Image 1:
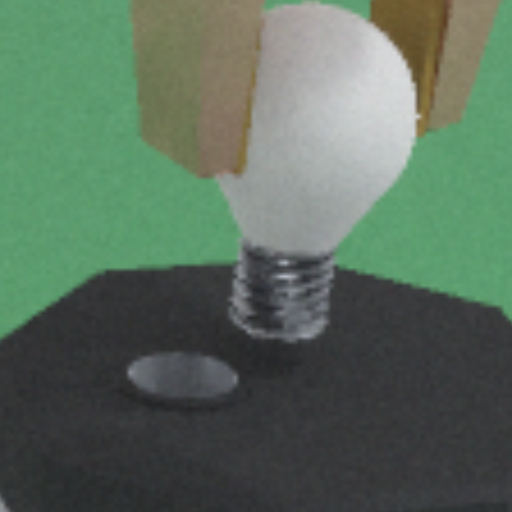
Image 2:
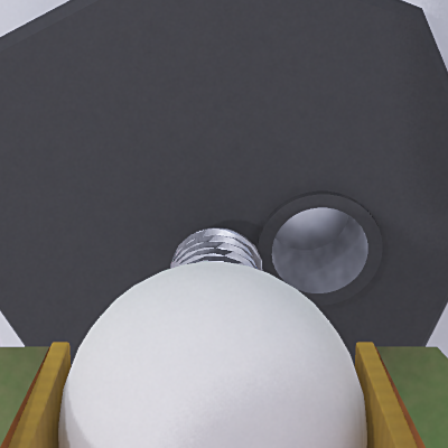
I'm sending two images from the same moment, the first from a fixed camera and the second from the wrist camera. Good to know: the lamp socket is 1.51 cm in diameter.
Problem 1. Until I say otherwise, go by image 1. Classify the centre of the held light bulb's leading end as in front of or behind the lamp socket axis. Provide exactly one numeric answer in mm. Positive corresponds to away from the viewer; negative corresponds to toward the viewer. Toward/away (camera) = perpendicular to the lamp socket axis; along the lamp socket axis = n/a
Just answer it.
10
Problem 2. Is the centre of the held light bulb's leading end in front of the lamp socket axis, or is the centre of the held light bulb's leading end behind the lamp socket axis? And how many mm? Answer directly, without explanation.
Behind, 10 mm
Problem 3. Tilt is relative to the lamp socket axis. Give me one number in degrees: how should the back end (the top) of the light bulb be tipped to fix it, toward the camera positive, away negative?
-2°
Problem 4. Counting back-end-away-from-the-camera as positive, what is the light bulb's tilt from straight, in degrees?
-2 degrees
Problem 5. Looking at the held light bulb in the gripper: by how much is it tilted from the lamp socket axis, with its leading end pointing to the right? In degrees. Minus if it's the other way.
-3
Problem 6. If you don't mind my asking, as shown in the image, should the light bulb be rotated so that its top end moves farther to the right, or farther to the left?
Its top end should move 3° farther to the left.
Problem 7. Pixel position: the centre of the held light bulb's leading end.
(277, 322)
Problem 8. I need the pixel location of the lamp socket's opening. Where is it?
(182, 375)
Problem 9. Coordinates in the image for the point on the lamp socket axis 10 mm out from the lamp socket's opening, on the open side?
(187, 309)
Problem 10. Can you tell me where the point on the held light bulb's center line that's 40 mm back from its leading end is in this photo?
(315, 58)
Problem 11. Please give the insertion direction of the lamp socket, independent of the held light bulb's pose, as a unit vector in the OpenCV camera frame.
[-0.07, 0.87, 0.49]
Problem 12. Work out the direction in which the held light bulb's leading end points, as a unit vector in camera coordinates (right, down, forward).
[-0.12, 0.84, 0.53]
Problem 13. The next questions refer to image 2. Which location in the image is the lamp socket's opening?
(319, 251)
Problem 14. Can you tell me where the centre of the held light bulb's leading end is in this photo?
(216, 268)
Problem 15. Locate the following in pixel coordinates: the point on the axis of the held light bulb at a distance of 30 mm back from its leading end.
(213, 404)
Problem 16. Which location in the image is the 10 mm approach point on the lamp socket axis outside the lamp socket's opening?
(331, 287)
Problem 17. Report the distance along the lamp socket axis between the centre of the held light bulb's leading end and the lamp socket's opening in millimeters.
5 mm
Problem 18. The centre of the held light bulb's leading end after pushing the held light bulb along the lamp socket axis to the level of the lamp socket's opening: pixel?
(216, 252)
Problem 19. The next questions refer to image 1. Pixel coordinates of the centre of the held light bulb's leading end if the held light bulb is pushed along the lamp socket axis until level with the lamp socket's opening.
(274, 352)
